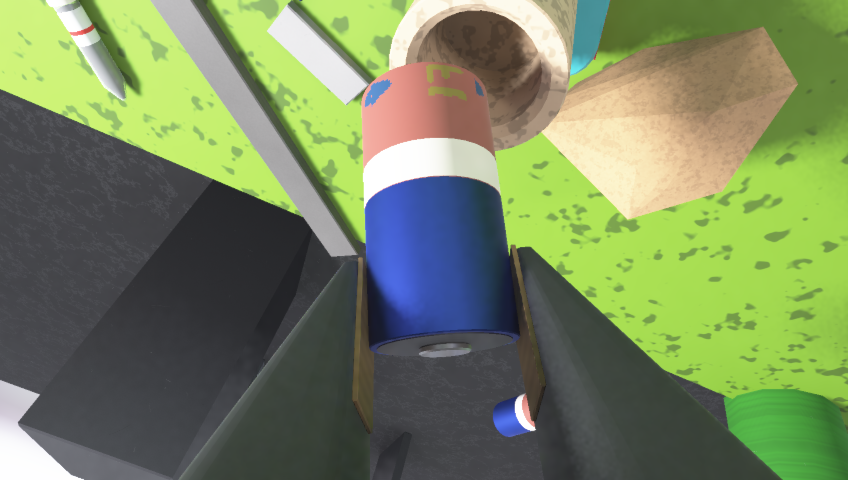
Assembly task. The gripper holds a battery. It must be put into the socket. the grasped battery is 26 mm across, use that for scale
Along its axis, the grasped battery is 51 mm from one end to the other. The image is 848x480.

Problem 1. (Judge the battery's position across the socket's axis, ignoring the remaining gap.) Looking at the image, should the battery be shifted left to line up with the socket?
No
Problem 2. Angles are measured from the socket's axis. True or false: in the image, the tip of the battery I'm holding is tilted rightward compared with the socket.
False
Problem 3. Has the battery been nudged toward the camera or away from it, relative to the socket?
Away from it
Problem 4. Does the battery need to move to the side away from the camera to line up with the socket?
No
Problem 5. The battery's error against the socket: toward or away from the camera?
Away
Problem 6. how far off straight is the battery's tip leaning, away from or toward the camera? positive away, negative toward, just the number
-16.5°
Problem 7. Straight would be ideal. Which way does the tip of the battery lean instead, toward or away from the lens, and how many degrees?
Toward the lens, 16.5°
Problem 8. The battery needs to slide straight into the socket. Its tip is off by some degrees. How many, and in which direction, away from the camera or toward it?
16.5 degrees, toward the camera.
